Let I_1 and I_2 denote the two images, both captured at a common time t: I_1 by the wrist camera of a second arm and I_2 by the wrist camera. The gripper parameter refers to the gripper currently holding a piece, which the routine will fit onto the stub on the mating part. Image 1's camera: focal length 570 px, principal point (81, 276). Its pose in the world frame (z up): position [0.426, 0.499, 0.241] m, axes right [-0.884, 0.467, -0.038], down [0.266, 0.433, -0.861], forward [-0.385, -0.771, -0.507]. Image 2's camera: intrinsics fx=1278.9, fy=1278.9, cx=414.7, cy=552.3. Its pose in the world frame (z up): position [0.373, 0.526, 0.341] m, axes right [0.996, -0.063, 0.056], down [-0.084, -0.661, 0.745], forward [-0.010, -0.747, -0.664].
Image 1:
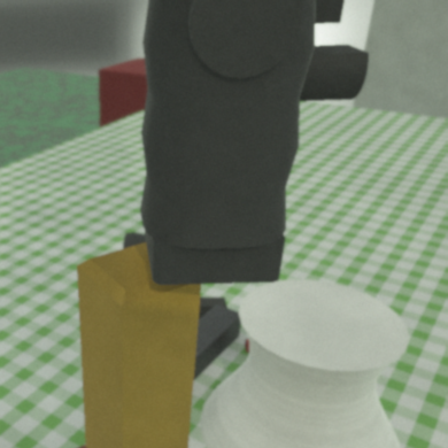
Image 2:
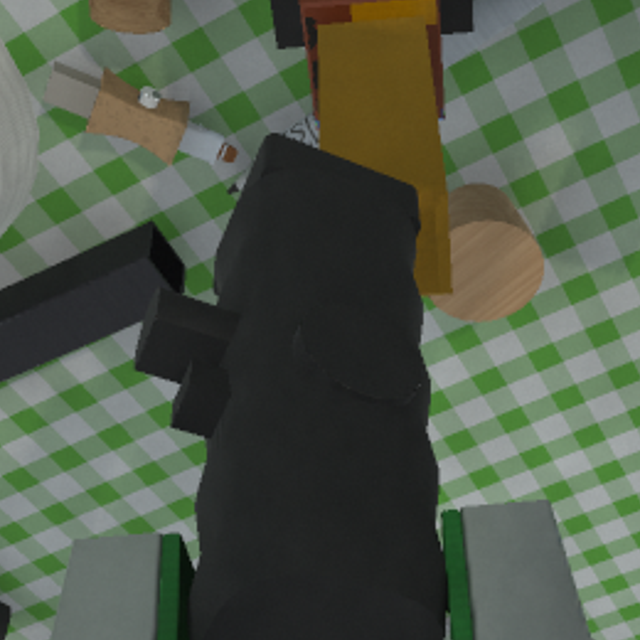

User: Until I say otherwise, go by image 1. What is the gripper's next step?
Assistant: Roll the piece 29.1° counterclockwise, as seen from its tail end. Shift the piece 13.2 mm left and 1.4 mm away from the camera. Then guide it straight on.
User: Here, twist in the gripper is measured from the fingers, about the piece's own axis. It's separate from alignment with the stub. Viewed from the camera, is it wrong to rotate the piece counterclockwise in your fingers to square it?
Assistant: No
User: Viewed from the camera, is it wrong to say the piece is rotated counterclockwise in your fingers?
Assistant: Yes
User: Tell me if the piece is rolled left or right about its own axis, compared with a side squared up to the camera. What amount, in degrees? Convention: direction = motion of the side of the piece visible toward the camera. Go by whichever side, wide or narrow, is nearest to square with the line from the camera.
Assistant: right, 11.6°
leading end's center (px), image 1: (206, 254)
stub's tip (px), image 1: (137, 264)
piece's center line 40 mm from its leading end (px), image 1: (225, 27)
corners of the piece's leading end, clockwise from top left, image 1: (143, 230), (251, 227), (281, 283), (153, 286)
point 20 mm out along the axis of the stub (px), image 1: (138, 168)
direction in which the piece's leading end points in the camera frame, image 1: [0.04, 0.86, 0.51]
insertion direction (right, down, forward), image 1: [0.04, 0.86, 0.51]
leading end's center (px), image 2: (314, 224)
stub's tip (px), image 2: (389, 257)
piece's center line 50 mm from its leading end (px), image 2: (316, 479)
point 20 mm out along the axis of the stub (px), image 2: (395, 344)
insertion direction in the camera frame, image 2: [-0.06, -0.75, 0.66]
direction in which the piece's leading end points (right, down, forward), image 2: [-0.06, -0.75, 0.66]
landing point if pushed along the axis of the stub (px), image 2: (314, 209)
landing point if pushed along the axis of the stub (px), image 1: (205, 270)
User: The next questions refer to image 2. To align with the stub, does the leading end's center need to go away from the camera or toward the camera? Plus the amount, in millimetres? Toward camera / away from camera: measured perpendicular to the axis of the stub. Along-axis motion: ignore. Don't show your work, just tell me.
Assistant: away, 8.3 mm
